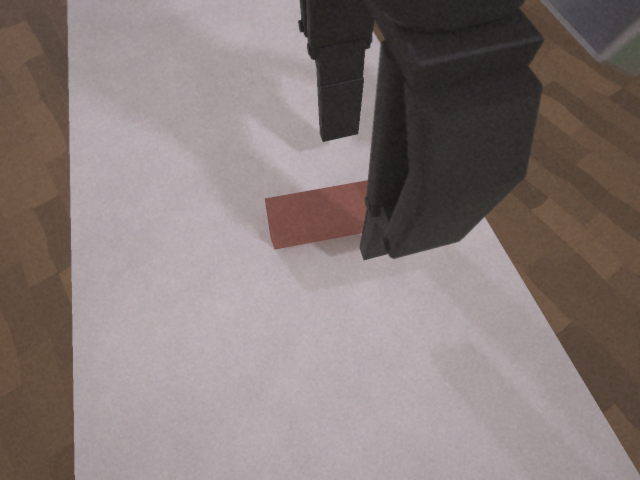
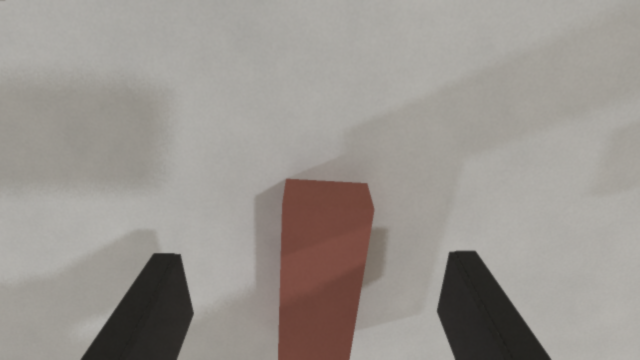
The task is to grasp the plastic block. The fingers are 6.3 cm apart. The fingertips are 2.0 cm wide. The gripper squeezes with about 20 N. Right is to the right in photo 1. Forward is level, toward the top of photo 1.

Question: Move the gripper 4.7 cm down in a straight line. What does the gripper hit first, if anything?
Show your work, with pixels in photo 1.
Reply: Path of the gripper's tip: (358, 186) to (352, 229)
Height above the table: 2.5 cm to -2.3 cm
After 2.5 cm, a finger hits the table at (356, 267).
Answer: The table
